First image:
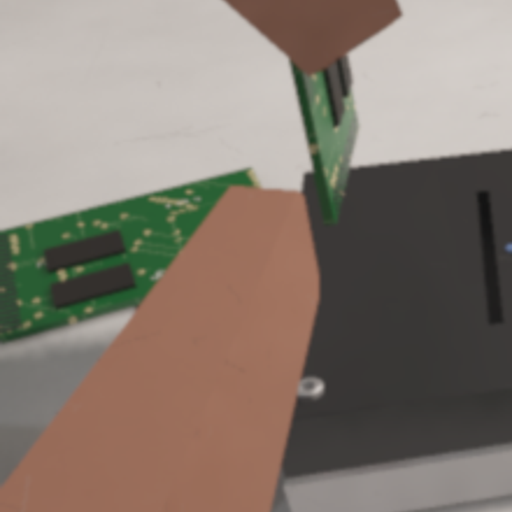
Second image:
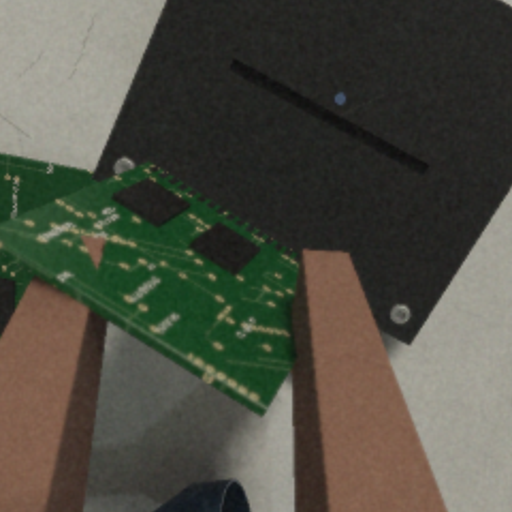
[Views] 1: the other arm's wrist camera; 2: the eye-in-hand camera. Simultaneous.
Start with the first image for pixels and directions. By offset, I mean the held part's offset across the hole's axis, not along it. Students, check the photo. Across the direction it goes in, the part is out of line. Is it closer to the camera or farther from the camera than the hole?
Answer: Farther

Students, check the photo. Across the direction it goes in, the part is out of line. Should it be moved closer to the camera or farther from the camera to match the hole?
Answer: Closer

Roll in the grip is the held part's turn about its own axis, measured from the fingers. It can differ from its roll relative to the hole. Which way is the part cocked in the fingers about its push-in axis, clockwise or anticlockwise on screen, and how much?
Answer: clockwise, 25°

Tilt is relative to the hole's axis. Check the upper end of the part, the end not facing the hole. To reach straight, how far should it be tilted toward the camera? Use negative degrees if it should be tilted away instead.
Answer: 7°

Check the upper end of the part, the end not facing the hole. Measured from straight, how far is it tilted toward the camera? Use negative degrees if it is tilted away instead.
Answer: -7°

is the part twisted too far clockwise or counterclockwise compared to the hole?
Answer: clockwise

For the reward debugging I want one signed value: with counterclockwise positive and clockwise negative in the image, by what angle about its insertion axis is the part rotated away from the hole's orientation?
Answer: -2°

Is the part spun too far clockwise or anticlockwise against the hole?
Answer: clockwise

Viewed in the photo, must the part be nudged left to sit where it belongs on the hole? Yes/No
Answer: No

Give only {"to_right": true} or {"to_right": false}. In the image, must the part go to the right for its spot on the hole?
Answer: {"to_right": true}

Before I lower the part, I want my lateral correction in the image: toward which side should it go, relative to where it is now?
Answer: The right.
